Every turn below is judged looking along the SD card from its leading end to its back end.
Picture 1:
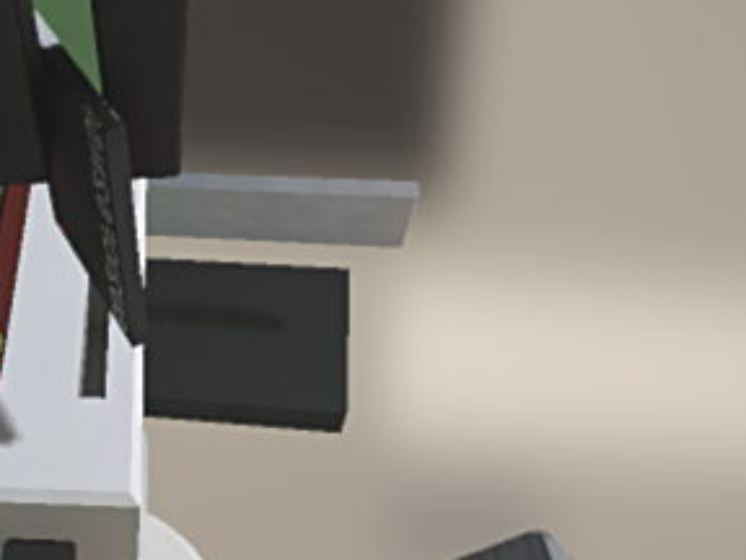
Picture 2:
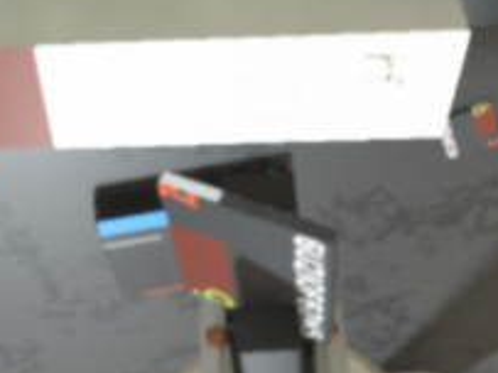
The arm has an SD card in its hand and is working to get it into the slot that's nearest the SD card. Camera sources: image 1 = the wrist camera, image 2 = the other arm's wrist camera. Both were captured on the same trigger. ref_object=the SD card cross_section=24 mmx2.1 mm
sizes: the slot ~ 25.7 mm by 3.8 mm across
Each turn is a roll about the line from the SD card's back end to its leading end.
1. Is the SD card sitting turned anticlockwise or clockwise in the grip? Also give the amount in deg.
26.4° clockwise
